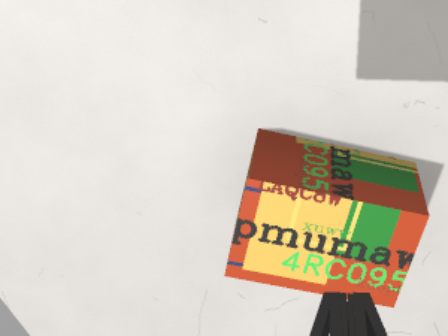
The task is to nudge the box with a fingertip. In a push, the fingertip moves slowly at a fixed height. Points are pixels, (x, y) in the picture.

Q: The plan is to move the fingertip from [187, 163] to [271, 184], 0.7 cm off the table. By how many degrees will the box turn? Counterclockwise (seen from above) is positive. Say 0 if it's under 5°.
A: 0

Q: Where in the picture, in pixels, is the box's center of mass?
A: [324, 216]
